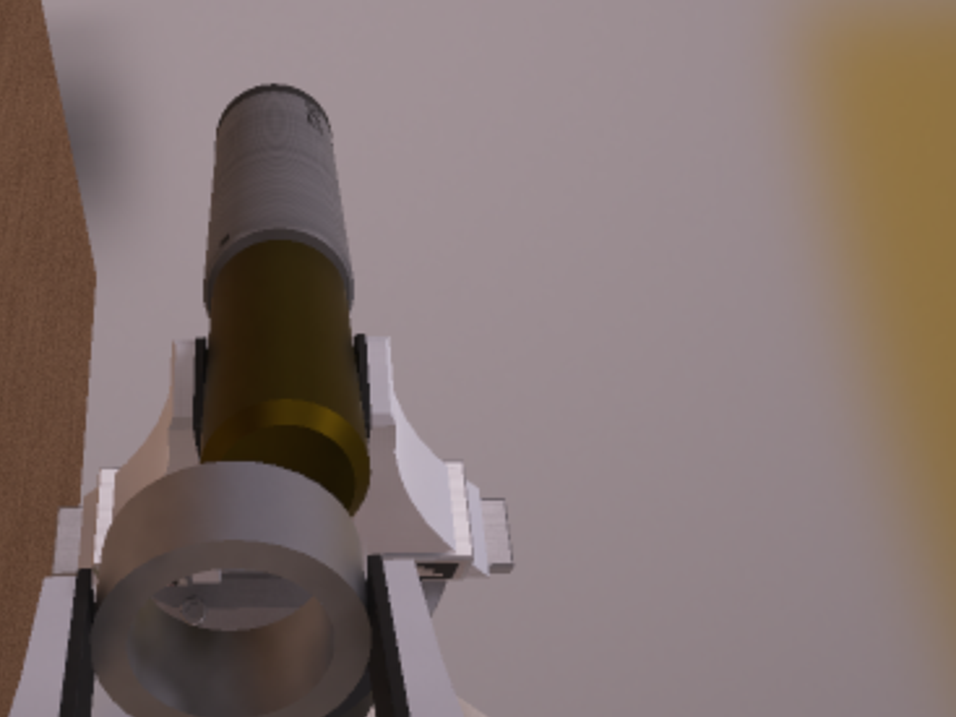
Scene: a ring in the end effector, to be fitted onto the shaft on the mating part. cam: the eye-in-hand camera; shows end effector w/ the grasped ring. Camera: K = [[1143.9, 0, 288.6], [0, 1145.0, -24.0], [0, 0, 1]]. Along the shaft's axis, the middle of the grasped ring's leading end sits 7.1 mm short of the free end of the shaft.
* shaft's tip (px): (284, 486)
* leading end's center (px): (232, 560)
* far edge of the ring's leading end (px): (232, 654)
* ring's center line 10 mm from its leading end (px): (231, 639)
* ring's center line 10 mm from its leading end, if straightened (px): (229, 631)
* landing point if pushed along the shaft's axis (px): (233, 515)
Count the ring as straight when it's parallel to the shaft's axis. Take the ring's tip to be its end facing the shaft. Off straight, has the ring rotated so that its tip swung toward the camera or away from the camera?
Toward the camera
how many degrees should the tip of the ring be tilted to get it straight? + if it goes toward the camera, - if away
-6°
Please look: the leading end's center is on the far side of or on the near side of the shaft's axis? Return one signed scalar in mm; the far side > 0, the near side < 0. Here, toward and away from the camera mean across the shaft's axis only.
+4.1
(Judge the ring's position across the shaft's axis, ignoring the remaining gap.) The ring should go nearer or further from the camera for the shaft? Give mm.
Nearer, 4.1 mm.
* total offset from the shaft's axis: 7.4 mm
